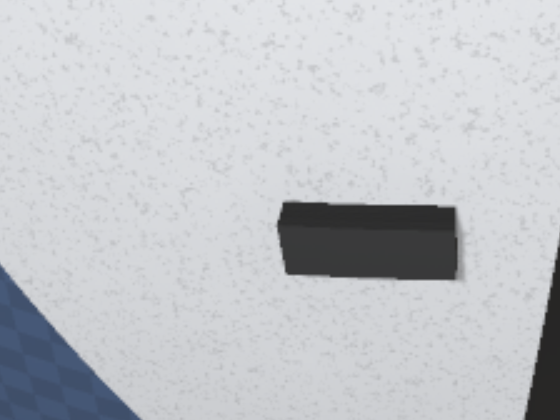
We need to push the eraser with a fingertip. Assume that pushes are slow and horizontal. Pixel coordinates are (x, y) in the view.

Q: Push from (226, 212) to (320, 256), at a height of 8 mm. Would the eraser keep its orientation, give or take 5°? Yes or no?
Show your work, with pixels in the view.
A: In the view, it goes mostly right.
The center of mass is at (369, 241). Projected to the push's height, it's at (368, 245).
The push's line passes below the center of mass.
Pushing right, below the center of mass, turns it counterclockwise.
Answer: No
